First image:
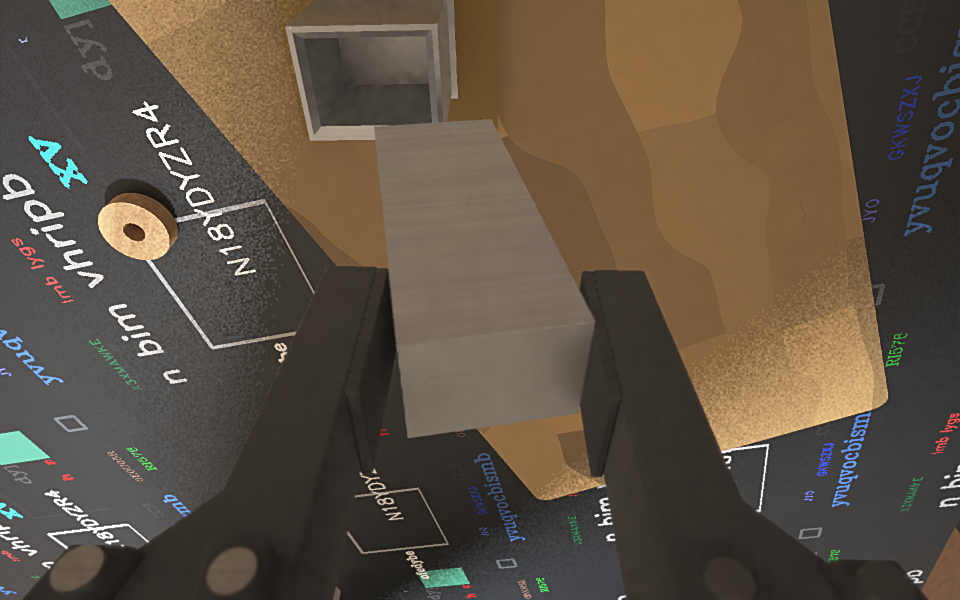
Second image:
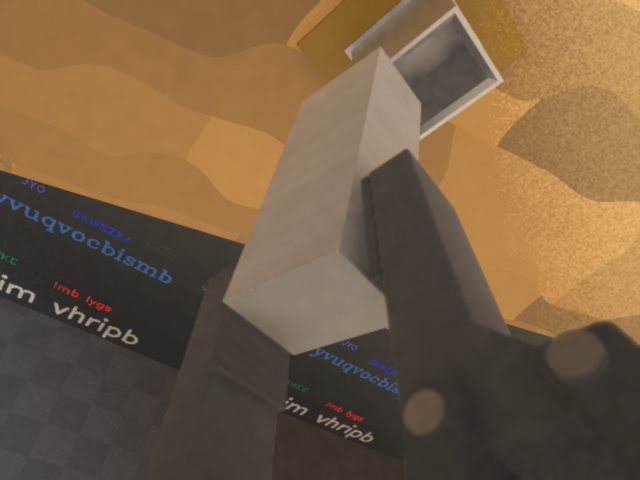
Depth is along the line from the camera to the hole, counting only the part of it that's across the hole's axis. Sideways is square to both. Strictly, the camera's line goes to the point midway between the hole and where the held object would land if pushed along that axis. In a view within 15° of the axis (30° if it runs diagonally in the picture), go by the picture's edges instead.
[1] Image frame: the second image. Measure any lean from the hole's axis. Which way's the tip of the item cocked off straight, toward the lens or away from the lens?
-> Toward

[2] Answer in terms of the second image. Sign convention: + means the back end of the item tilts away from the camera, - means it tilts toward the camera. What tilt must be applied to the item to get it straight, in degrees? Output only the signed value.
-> -3.1

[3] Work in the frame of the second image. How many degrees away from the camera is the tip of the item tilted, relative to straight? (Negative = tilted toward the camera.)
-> -3.1°

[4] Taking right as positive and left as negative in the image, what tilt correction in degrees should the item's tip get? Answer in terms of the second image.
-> -11.0°

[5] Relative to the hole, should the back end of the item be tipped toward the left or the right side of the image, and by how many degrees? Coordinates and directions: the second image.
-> Toward the right side, 11.0 degrees

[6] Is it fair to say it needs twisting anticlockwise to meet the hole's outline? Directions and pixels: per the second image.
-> Yes

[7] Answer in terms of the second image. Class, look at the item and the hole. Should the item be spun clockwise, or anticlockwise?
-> anticlockwise

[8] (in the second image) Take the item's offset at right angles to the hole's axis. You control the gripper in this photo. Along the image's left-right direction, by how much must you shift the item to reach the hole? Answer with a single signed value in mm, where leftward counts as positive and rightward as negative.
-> -22.4 mm

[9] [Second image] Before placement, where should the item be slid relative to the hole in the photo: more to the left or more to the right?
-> It should be slid more to the right.
